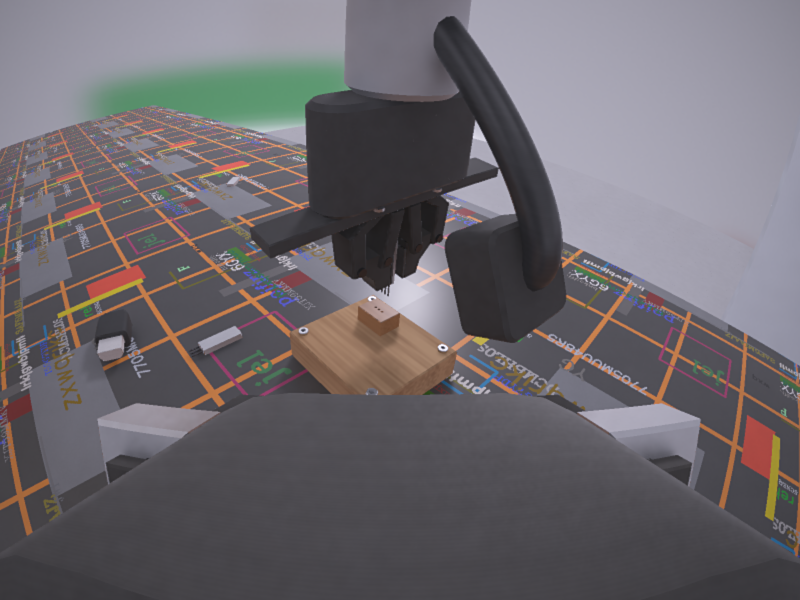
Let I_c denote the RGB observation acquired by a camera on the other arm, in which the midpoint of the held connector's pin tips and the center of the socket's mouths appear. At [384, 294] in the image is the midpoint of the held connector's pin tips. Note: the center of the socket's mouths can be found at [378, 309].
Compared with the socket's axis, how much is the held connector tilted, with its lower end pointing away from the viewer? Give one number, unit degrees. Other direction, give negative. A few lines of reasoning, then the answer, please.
If it were straight, the held connector would be seen about 56° from end-on
It's seen about 64° from end-on
Its tail end leans 64 - 56 = 8° away from the viewer, so its lower end points toward the viewer
Answer: -8

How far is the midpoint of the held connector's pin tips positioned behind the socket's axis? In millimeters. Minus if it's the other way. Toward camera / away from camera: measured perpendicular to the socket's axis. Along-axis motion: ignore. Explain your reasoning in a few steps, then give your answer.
Lower end at [384, 294], socket at [378, 309]
Gap along the axis ≈ 8.3 mm
Pushed straight in, it lands at [383, 307]
Its miss has a component of 2.6 px away from the viewer
Scale that way ≈ 1.1 px/mm
Offset = 2.6 / 1.1 = 2.4 mm
Answer: 2.4

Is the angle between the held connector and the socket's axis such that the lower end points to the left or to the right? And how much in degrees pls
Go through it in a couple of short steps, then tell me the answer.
Lower end at [384, 294]
10 mm back along its center line: [386, 276]
If it were straight, that would be at [385, 277]
The difference has a component of 0.3 px to the right
At about 1.96 px/mm, that's 0.3 / 1.96 = 0.2 mm
Its tail end leans asin(0.2 / 10) = 1° that way, so its lower end points to the left
Answer: Left, 1 degree

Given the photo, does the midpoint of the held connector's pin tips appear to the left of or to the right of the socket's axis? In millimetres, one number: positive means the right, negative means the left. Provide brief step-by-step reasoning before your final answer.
Lower end at [384, 294], socket at [378, 309]
Gap along the axis ≈ 8.3 mm
Pushed straight in, it lands at [383, 307]
Its miss has a component of 4.9 px to the right
Scale that way ≈ 1.88 px/mm
Offset = 4.9 / 1.88 = 2.6 mm
Answer: 2.6
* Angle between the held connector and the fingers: 14 degrees
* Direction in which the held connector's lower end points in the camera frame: [-0.09, 0.89, 0.45]
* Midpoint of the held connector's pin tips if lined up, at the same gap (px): [379, 296]
